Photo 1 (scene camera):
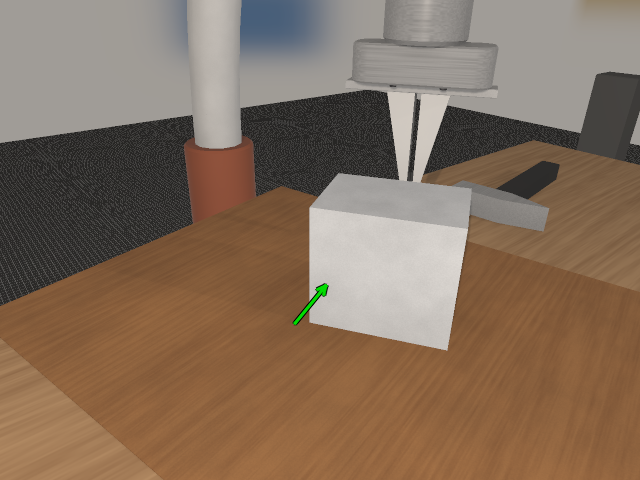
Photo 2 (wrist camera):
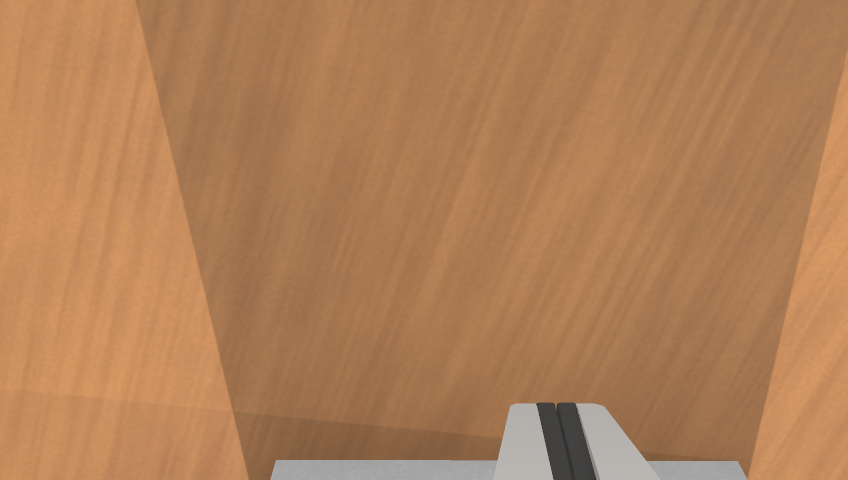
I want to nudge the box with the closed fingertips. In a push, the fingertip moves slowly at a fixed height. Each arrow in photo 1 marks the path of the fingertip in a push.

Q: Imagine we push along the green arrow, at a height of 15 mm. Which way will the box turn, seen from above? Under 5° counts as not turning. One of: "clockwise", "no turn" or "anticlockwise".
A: clockwise

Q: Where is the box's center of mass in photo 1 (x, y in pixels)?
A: (389, 256)
